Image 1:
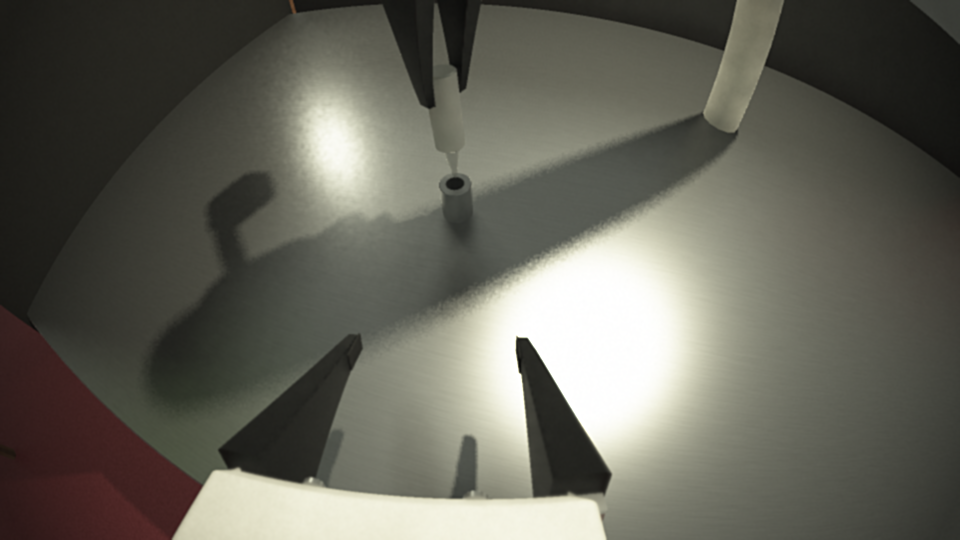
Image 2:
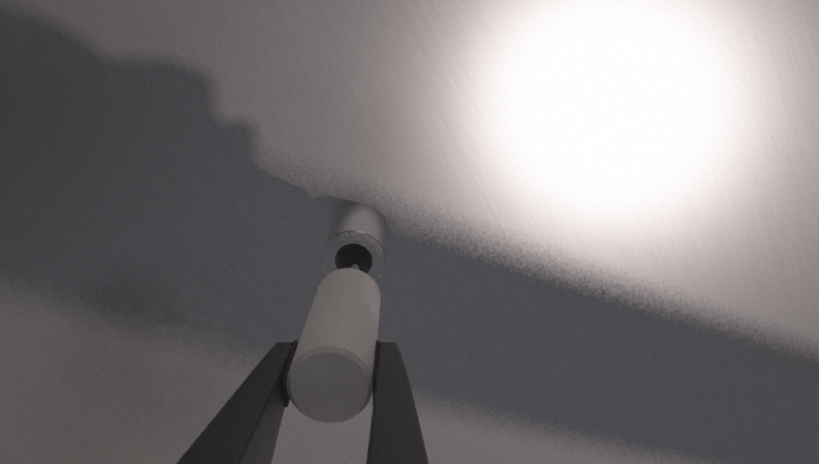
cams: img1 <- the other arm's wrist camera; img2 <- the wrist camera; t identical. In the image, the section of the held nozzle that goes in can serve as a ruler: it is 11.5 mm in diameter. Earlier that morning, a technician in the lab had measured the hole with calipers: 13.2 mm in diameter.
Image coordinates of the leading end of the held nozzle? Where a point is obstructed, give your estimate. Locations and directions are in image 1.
(455, 176)
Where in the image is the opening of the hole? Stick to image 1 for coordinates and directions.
(455, 183)
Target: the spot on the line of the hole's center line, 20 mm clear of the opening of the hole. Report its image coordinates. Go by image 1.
(452, 161)
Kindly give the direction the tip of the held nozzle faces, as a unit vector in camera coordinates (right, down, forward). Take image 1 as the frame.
[0.07, 0.59, 0.81]
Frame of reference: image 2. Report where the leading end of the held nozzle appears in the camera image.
(355, 267)
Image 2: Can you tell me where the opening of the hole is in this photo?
(353, 260)
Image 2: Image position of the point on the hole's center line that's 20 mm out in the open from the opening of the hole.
(348, 285)
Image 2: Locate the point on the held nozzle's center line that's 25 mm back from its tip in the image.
(349, 294)
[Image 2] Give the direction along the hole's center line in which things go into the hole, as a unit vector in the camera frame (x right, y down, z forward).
[0.00, -0.35, 0.94]
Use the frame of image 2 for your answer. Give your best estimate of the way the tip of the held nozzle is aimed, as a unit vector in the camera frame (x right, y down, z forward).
[-0.01, -0.28, 0.96]
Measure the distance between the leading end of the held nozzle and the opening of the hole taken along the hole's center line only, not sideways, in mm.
5.6 mm
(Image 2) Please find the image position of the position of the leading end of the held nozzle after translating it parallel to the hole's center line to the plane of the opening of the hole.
(356, 260)
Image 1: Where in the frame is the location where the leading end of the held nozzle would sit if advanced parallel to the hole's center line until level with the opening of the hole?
(456, 182)
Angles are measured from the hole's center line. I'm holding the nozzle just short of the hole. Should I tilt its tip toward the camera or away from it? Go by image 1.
Away from the camera.
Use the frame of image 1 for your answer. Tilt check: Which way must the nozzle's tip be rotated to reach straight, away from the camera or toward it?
The tip must be rotated 3.7° away from the camera.
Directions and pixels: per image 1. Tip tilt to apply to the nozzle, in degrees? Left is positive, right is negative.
+2.5°
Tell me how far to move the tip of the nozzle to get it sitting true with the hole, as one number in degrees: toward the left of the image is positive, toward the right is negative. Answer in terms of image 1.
2.5°
